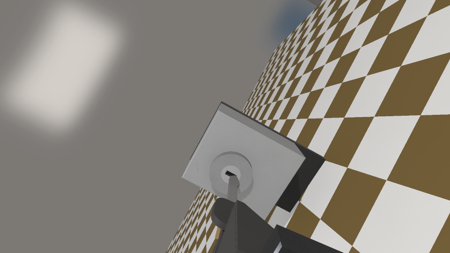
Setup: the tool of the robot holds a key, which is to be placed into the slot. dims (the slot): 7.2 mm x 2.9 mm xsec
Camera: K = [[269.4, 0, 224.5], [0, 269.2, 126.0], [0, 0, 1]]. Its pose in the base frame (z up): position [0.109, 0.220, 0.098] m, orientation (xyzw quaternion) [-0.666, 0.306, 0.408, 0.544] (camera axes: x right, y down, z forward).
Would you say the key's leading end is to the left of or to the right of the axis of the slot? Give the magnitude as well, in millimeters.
right, 2 mm

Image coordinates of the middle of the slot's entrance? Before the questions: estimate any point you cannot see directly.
[230, 174]

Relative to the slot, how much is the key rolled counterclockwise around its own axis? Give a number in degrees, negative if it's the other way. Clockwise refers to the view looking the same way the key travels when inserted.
5

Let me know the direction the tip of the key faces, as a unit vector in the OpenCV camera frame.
[0.05, -0.26, 0.97]

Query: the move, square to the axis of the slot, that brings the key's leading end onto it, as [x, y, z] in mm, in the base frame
[-0.2, 0.0, 2.7]

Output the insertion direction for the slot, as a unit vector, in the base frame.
[0.00, 1.00, 0.00]

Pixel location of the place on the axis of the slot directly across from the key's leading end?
[230, 175]

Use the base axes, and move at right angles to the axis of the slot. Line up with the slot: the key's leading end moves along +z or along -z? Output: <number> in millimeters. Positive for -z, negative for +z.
-3

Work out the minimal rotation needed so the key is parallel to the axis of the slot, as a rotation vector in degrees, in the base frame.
[0, 0, 2]

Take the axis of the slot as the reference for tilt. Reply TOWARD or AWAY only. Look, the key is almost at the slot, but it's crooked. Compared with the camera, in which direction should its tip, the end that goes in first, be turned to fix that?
AWAY

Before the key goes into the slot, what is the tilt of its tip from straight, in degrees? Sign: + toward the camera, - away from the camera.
+2°

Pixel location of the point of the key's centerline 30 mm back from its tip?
[233, 202]

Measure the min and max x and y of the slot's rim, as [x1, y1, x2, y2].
[224, 170, 236, 179]

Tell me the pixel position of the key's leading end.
[234, 177]

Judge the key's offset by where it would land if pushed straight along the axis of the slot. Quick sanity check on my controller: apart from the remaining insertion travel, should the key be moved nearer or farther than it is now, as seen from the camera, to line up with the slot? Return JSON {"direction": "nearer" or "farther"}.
{"direction": "nearer"}

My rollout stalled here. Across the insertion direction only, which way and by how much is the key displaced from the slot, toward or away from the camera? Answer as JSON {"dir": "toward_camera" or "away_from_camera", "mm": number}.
{"dir": "away_from_camera", "mm": 1}

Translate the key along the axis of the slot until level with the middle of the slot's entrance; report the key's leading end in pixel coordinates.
[234, 176]
